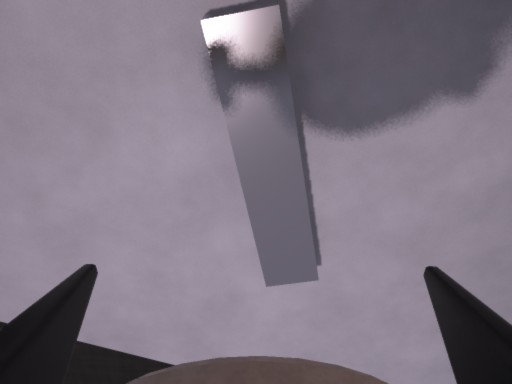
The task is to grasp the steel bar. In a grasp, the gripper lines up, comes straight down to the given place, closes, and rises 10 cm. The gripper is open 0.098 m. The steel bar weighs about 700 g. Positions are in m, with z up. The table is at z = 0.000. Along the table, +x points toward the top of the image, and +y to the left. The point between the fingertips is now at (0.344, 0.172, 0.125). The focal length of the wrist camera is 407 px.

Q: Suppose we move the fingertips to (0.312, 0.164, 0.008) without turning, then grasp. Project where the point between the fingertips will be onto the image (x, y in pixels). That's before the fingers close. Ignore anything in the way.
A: (273, 168)

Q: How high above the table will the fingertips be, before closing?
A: 0.008 m

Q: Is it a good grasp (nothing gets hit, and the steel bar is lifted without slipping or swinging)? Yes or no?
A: Yes

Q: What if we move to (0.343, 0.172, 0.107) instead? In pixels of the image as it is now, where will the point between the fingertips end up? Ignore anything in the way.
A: (259, 234)

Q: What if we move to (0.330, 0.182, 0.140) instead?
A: (224, 341)
